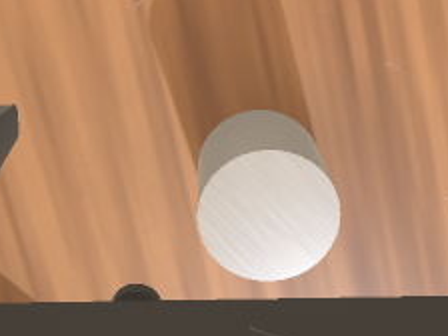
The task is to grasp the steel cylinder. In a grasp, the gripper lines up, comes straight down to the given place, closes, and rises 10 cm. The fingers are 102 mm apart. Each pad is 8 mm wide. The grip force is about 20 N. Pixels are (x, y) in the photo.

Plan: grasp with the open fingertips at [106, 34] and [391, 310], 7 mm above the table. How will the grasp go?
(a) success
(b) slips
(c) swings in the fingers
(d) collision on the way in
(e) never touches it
a
